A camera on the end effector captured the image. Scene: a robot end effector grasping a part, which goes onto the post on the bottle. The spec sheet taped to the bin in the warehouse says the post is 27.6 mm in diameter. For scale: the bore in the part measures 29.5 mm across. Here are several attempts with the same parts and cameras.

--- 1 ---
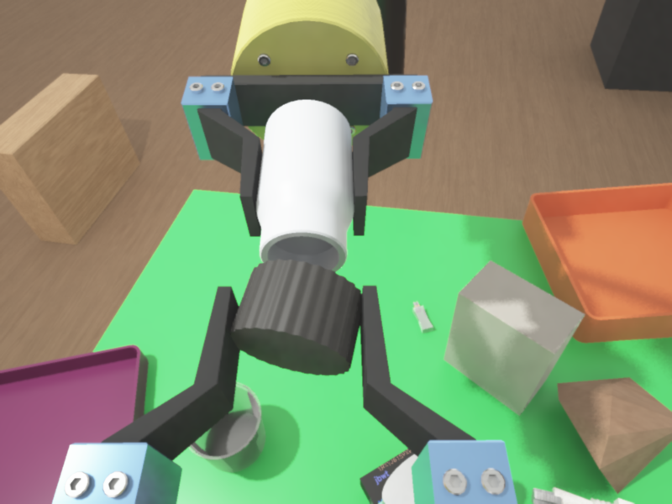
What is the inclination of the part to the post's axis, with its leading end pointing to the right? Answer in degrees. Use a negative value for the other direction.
13
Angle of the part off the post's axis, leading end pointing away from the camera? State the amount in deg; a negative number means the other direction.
-6
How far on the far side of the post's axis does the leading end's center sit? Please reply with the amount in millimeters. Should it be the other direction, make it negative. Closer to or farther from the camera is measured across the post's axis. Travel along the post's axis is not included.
1.5

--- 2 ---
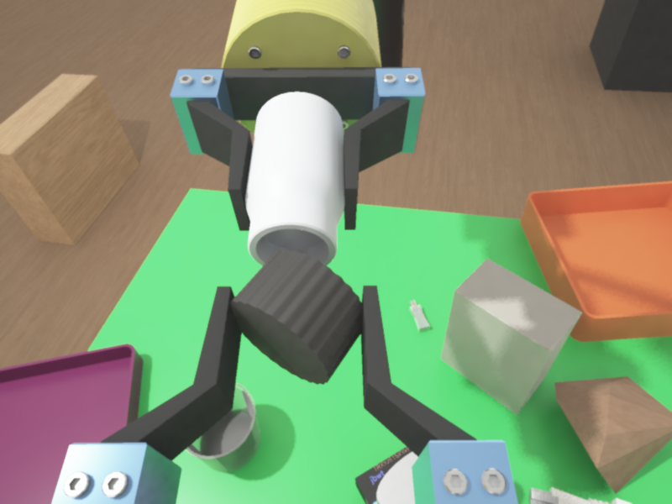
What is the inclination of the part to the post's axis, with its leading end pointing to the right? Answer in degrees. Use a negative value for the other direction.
33
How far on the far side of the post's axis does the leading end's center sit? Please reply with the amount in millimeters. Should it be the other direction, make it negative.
4.7
